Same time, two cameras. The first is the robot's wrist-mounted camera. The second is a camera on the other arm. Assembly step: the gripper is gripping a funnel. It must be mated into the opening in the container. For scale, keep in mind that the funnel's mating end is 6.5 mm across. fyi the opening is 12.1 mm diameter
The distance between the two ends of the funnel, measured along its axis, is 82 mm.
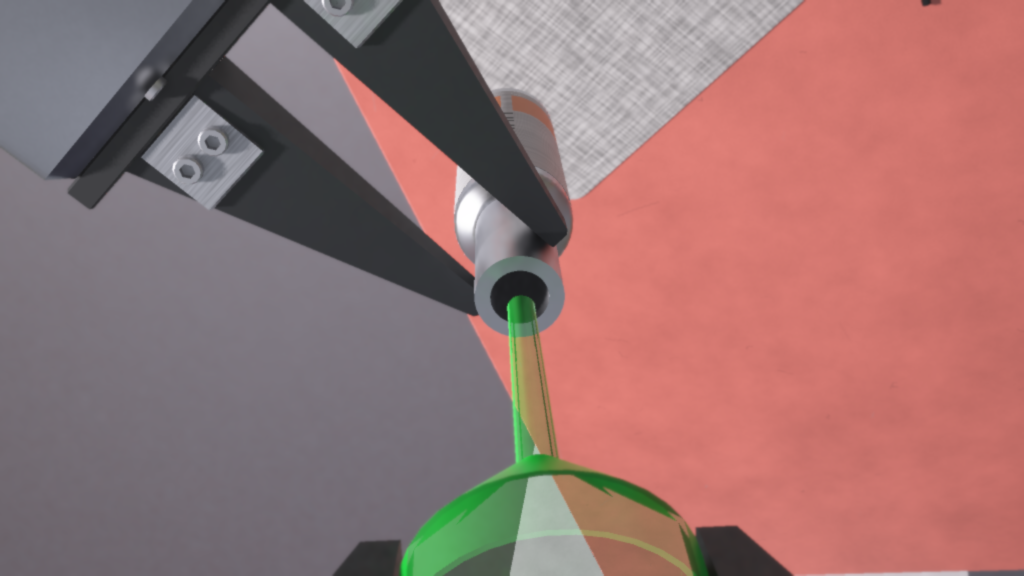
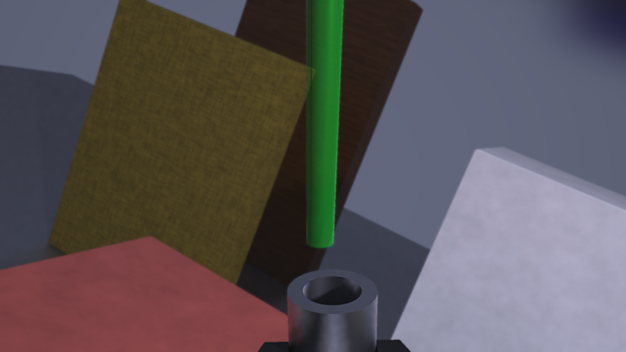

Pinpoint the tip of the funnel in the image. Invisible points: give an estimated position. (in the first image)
(521, 307)
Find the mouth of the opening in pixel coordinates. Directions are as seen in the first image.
(519, 297)
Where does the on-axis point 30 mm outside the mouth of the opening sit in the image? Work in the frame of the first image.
(525, 372)
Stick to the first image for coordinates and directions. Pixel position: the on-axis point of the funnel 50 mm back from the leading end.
(539, 478)
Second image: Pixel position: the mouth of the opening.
(332, 290)
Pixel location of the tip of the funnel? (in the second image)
(319, 242)
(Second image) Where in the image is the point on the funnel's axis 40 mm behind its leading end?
(324, 30)
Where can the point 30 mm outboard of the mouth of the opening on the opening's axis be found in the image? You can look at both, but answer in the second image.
(332, 148)
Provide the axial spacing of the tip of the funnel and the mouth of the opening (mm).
12 mm
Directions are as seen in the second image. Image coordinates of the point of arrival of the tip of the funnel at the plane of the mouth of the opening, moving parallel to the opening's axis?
(320, 297)
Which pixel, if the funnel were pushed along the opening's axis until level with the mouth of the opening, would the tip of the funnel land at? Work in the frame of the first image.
(519, 281)
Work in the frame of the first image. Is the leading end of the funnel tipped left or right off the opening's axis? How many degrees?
Left, 1°
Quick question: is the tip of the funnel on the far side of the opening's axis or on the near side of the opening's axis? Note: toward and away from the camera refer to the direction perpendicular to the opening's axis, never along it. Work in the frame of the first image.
Near side
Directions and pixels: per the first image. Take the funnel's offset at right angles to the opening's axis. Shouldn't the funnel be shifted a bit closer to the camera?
No
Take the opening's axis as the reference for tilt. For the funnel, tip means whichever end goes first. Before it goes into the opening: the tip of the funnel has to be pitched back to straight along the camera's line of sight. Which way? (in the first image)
Away from the lens
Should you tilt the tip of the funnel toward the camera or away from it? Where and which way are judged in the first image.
away
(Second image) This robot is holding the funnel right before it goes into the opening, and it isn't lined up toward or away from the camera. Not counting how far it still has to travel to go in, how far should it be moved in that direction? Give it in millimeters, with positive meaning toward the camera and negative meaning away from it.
-3 mm
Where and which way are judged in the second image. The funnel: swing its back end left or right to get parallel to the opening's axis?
Left
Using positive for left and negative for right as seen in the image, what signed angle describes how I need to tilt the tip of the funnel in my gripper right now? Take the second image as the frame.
-2°
